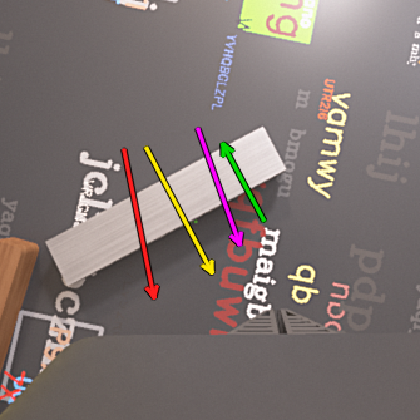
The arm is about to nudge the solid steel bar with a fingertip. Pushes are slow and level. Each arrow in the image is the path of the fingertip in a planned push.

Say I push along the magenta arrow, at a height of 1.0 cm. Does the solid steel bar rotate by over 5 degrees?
Yes.
